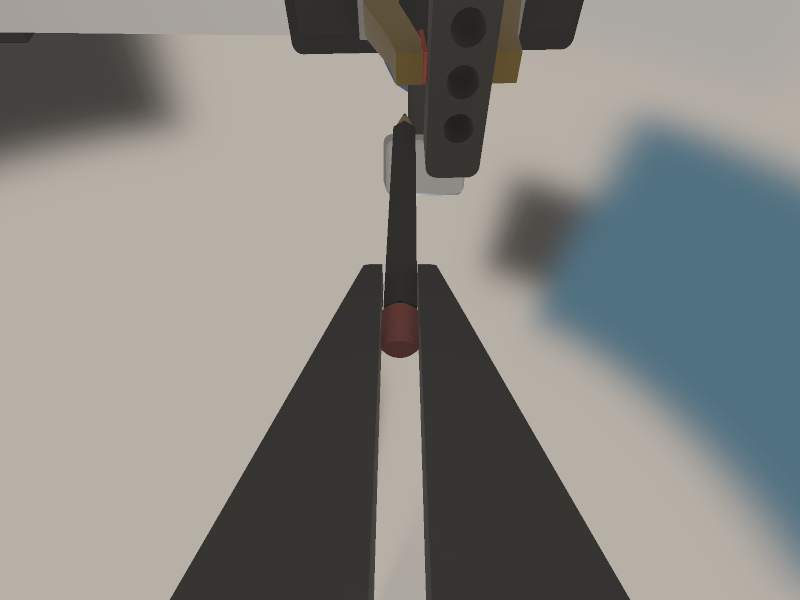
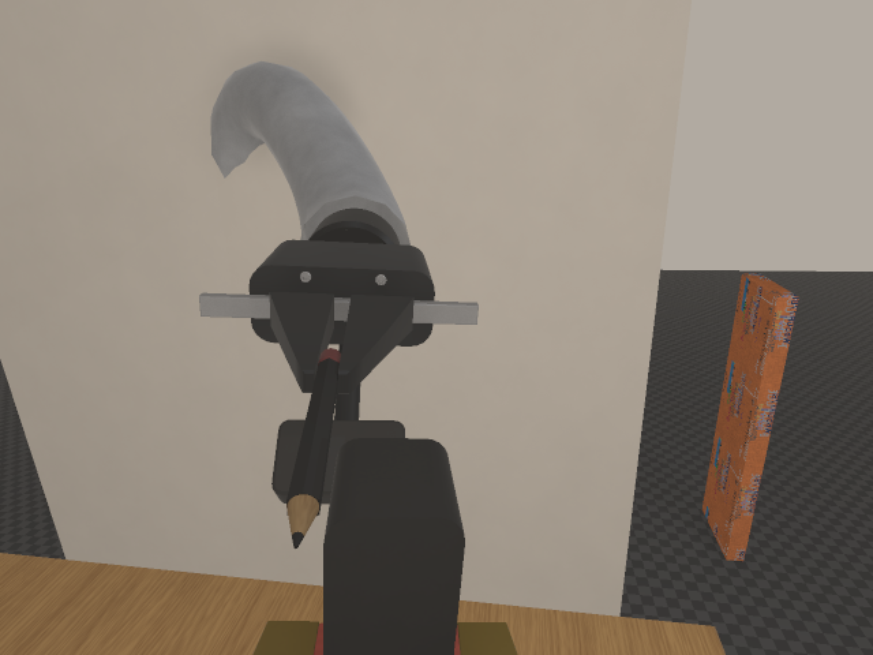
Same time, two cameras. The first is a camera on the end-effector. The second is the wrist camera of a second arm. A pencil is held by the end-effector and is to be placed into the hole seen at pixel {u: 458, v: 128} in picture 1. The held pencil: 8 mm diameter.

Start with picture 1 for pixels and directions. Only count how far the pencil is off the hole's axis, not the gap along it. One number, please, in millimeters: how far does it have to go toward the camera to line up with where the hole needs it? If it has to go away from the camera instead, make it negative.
-9.3 mm

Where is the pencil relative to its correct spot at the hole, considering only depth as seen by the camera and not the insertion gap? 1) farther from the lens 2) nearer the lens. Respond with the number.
2

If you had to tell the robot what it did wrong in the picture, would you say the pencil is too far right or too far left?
I'd say it's too far left.

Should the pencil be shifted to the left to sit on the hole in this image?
No

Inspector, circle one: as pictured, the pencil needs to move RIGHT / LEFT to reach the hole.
Right
